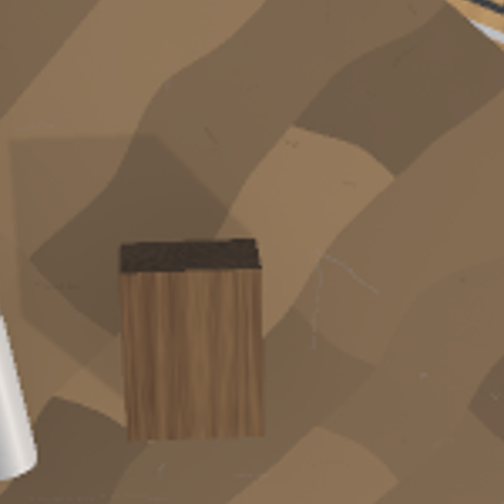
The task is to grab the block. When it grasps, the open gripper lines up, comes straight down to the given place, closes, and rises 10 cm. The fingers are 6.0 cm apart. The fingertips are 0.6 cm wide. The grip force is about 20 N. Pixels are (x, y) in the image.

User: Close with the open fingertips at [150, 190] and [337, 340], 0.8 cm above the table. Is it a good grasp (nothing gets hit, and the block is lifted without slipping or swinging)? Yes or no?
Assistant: No
